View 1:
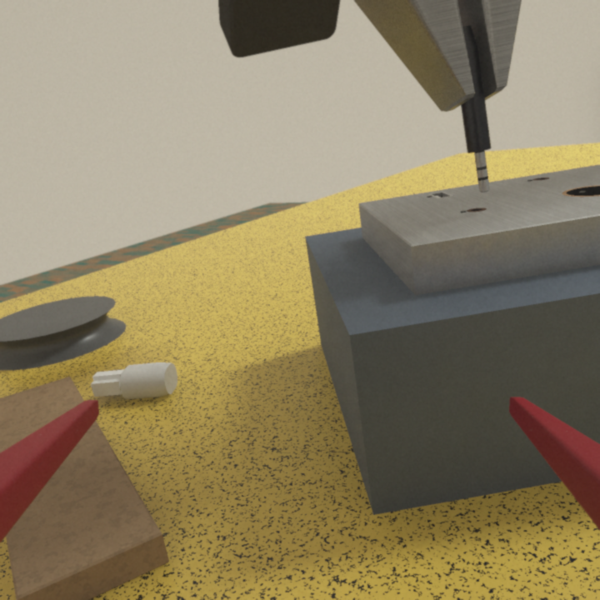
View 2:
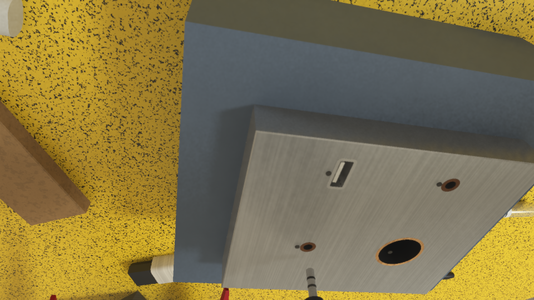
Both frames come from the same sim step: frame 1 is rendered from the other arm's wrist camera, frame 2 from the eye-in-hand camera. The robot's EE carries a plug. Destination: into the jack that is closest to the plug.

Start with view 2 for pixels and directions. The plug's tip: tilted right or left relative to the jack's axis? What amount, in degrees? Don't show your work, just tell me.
3 deg right

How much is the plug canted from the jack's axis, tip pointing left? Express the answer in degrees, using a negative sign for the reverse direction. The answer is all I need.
-3

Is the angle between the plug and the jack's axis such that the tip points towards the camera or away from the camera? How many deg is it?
3 deg away

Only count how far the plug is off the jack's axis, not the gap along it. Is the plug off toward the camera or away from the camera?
away from the camera

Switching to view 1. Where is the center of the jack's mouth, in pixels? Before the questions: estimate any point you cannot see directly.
(476, 210)

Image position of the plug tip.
(484, 191)

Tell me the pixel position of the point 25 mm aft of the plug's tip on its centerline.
(474, 117)

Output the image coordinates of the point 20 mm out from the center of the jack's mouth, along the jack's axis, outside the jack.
(472, 152)

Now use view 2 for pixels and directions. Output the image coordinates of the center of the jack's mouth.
(307, 247)

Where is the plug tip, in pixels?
(309, 269)

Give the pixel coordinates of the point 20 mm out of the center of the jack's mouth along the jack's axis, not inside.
(316, 291)

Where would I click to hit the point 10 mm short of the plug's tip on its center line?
(312, 291)

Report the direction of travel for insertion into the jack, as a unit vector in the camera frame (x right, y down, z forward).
[-0.07, -0.64, 0.77]

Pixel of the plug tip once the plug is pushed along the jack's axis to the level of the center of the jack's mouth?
(307, 254)

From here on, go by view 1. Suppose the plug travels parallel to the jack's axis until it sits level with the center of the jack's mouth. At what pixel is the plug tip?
(485, 211)

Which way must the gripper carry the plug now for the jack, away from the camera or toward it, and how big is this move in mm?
Away from the camera, 5.0 mm.
